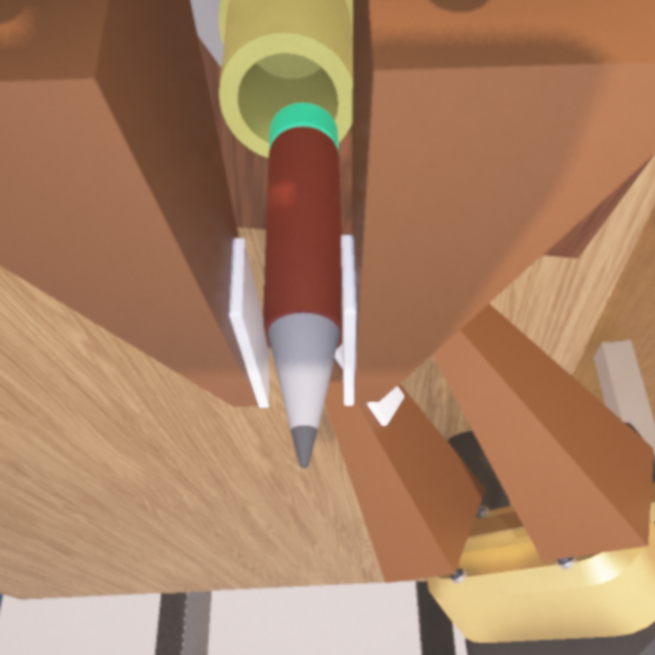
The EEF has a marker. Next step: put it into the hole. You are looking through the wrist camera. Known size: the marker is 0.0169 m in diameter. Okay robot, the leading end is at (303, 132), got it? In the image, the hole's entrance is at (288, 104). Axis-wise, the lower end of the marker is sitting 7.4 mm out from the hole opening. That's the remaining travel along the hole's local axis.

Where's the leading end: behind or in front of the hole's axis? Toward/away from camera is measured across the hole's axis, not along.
behind

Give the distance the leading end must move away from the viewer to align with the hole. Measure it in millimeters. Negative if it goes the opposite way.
-2.0

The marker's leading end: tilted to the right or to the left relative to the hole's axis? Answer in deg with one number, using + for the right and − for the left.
0

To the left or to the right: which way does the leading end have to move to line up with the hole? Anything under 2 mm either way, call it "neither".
left

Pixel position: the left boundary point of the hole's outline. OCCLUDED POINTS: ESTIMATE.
(237, 101)

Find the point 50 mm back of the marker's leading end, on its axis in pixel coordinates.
(304, 295)

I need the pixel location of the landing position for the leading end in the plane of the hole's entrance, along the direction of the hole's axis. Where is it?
(303, 112)

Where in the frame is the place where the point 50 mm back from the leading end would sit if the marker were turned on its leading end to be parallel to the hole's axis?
(304, 295)

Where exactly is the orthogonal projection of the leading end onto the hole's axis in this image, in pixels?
(287, 124)

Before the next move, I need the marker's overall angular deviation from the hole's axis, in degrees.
0°
